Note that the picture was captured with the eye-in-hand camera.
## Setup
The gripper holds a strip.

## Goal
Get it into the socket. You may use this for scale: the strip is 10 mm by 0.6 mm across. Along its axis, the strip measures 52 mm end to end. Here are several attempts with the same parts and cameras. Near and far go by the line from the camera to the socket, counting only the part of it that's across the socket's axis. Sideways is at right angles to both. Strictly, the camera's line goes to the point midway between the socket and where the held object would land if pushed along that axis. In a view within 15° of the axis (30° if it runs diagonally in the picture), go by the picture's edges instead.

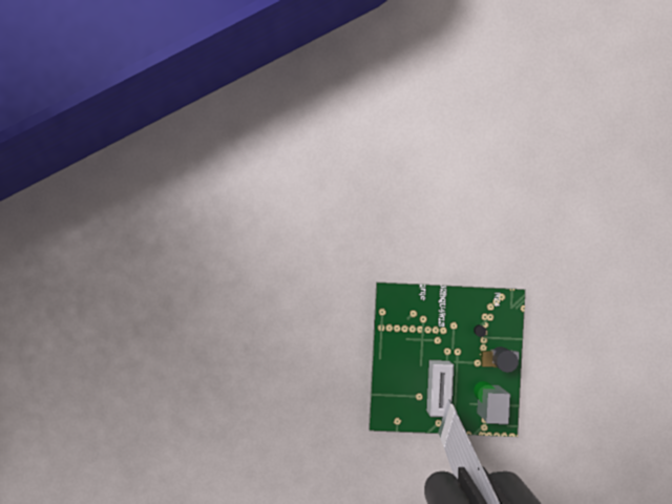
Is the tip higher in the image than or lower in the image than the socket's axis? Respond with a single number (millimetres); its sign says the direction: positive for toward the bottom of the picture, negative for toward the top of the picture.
5.5

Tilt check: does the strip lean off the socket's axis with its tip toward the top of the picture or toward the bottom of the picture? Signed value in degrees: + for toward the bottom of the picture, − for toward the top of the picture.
-1
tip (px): (444, 416)
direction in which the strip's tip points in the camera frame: [0.08, -0.02, 1.00]
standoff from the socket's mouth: 5.3 mm

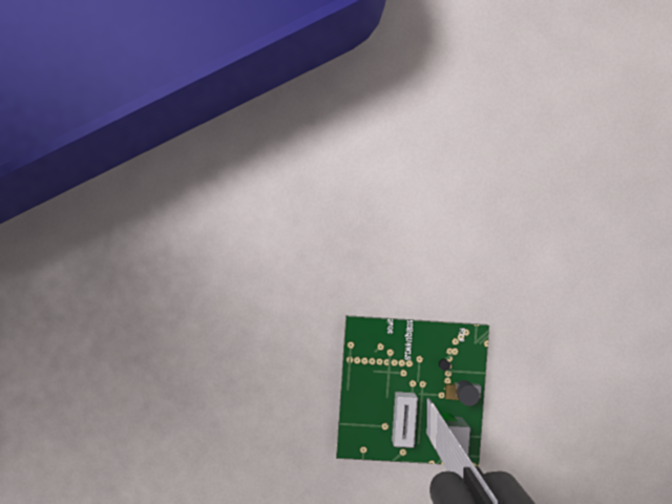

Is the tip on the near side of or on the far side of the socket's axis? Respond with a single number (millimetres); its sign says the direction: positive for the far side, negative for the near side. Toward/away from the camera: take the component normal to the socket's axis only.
-3.4

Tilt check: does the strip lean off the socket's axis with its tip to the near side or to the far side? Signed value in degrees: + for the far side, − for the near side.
0
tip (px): (428, 416)
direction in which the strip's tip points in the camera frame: [-0.02, -0.02, 1.00]
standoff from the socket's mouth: 10.8 mm

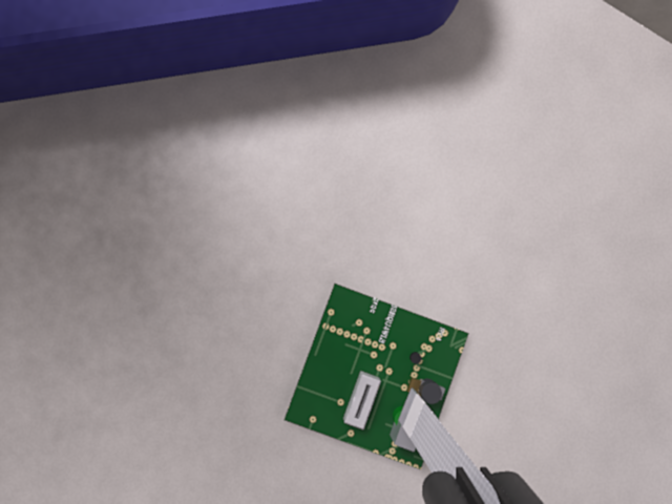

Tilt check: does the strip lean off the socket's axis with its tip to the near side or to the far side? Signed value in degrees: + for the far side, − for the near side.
-11
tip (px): (405, 404)
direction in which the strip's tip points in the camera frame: [-0.16, -0.11, 0.98]
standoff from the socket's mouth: 10.4 mm

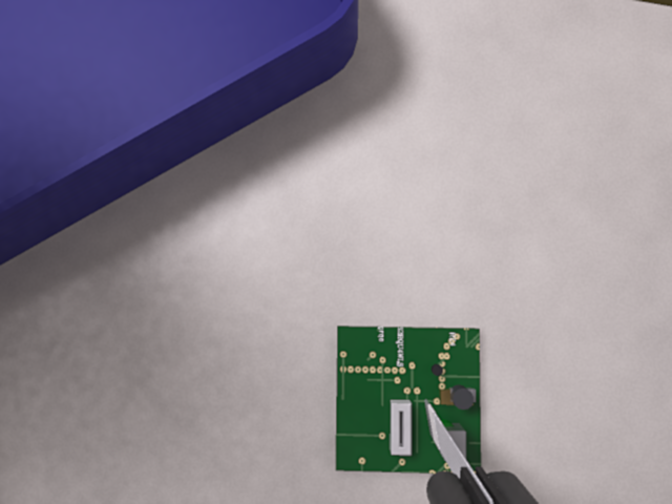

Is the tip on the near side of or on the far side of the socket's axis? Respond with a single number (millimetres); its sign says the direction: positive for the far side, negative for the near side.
-3.4

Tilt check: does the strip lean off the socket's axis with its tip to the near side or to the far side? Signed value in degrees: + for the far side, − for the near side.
-6
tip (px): (428, 416)
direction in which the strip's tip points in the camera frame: [-0.02, -0.01, 1.00]
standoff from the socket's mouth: 11.3 mm
